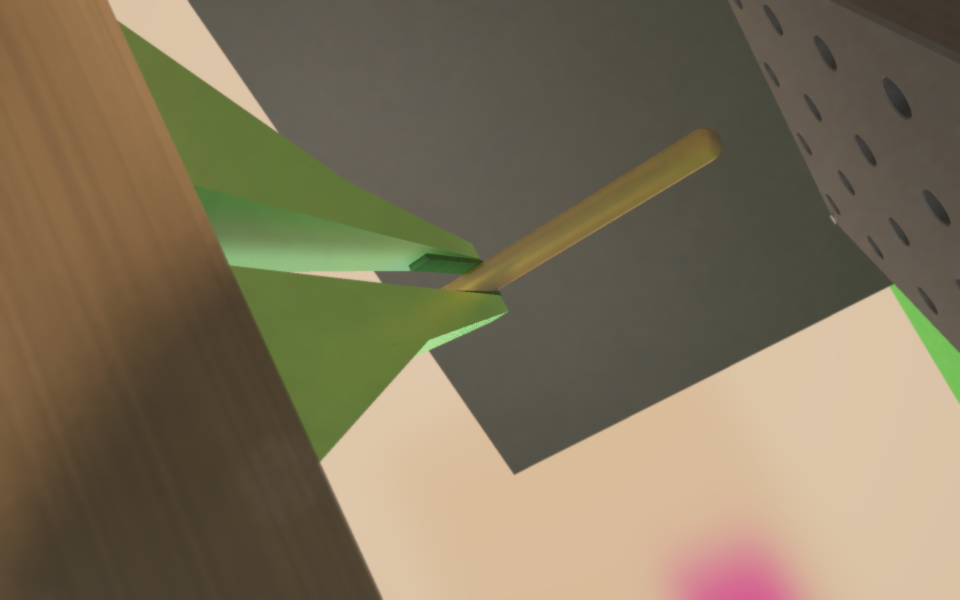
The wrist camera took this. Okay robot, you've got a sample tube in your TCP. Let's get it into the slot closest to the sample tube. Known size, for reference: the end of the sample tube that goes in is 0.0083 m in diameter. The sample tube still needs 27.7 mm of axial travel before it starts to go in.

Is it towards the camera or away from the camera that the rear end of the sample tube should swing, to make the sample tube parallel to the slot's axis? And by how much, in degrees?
2 degrees away
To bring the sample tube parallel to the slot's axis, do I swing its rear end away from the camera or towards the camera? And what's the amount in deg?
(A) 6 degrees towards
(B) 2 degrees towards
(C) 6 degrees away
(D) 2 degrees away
D
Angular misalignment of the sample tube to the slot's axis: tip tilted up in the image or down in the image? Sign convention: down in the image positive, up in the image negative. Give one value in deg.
1
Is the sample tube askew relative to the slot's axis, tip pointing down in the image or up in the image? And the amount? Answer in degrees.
1 degree down
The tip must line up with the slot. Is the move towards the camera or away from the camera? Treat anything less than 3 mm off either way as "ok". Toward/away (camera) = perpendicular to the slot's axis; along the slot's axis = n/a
ok
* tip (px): (719, 136)
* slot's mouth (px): (824, 53)
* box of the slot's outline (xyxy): [813, 35, 836, 70]
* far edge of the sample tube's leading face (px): (718, 136)
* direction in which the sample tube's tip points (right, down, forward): [0.82, -0.49, -0.30]
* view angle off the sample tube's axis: 84 degrees
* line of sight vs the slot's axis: 77 degrees
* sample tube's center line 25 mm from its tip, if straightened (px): (627, 193)
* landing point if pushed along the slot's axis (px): (833, 64)
